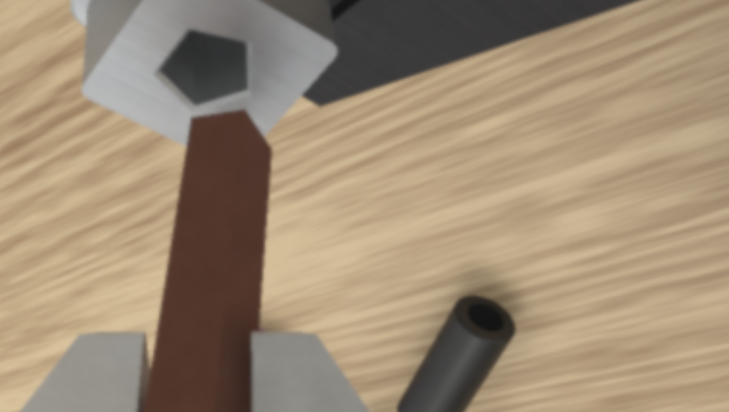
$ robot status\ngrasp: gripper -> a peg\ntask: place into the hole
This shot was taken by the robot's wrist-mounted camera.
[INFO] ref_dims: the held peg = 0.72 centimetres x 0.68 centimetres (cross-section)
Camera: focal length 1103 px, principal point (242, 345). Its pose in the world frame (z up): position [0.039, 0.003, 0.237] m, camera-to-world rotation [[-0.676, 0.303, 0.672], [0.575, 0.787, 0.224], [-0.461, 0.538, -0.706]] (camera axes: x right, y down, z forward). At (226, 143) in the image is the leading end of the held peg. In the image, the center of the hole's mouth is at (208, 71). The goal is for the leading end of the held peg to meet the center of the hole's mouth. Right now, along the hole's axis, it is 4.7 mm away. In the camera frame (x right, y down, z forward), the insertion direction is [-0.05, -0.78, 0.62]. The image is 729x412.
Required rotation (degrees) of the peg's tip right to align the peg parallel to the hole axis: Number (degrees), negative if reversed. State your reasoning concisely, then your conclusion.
Tip at (226, 143)
20 mm back along its center line: (205, 316)
If it were straight, that would be at (238, 332)
The difference has a component of 31.3 px left
At about 14.3 px/mm, that's 31.3 / 14.3 = 2.2 mm
Its tail end leans asin(2.2 / 20) = 6° that way, so its tip points right
Answer: -6
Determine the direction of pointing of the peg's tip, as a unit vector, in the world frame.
[0.20, -0.38, -0.90]
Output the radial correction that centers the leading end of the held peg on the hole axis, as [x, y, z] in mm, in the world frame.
[-1.8, -3.1, 1.4]
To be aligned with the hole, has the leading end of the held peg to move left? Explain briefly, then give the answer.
Tip at (226, 143), hole at (208, 71)
Gap along the axis ≈ 4.7 mm
Pushed straight in, it lands at (224, 106)
Its miss has a component of 14.0 px right
Scale that way ≈ 12.03 px/mm
Offset = 14.0 / 12.03 = 1.2 mm
Answer: yes
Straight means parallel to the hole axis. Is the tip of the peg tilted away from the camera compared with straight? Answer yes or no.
yes
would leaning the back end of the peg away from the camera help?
yes
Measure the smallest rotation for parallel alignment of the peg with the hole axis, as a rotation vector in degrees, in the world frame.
[-8, -2, -1]
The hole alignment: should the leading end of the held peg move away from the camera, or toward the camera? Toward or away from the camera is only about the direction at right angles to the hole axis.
toward
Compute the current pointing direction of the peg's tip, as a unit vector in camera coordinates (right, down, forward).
[0.06, -0.73, 0.68]
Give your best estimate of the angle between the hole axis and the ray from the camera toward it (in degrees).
37°
